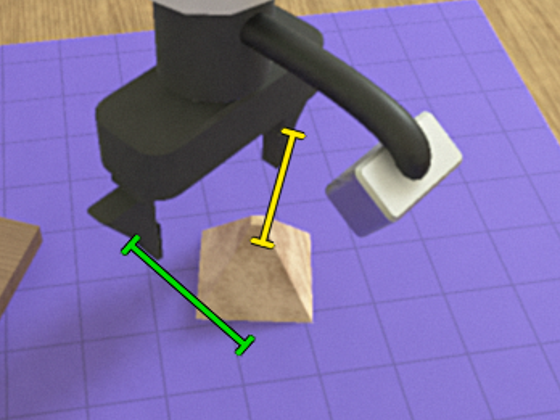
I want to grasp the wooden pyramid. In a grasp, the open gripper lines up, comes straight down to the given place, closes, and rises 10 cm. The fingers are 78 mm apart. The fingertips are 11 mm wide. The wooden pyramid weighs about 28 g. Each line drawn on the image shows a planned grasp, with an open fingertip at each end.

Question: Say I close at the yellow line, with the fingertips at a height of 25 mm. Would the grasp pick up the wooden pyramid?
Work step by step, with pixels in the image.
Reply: Open fingertips: (262, 243) and (293, 133)
Way in: a finger hits the wooden pyramid at (263, 221).
Answer: No
